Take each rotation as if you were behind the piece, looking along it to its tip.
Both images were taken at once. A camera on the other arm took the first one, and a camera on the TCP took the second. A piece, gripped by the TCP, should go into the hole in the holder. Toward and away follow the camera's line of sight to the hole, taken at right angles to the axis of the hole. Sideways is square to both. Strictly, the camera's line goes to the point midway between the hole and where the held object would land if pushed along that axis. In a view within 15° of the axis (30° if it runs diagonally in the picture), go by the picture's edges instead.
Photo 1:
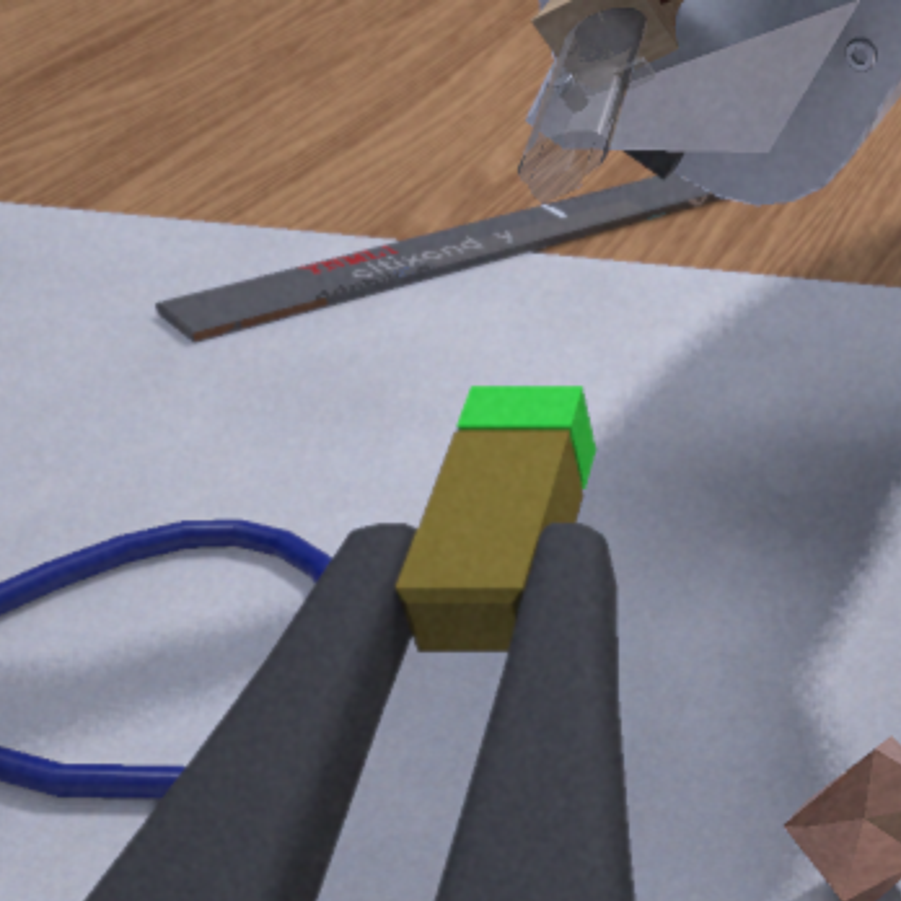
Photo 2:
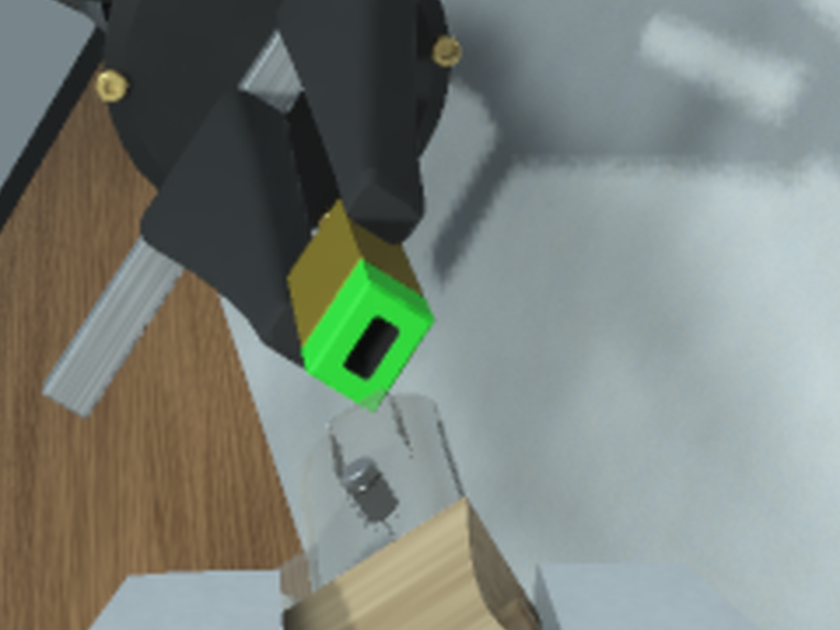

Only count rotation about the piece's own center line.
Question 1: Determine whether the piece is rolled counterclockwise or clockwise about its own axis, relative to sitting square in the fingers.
counterclockwise

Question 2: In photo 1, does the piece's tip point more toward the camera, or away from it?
toward
